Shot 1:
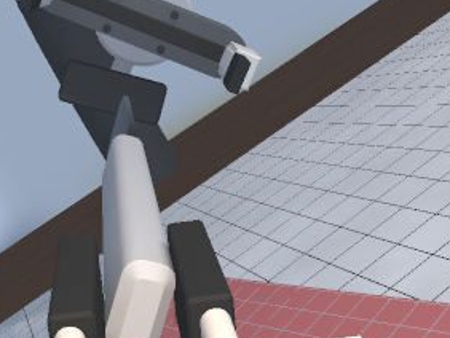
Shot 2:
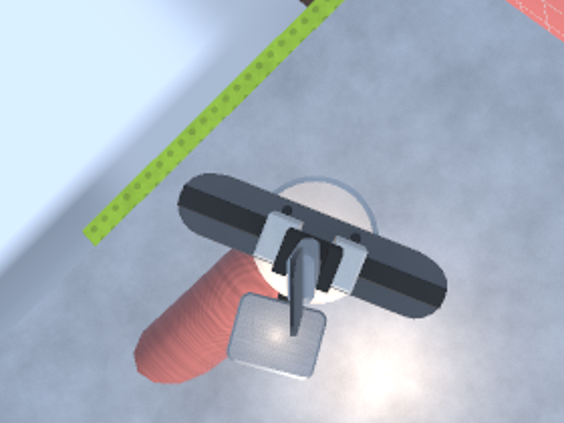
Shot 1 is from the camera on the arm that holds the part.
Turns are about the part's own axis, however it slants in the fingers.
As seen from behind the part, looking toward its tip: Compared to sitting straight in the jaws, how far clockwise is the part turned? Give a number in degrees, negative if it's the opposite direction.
22
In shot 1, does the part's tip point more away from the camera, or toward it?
away
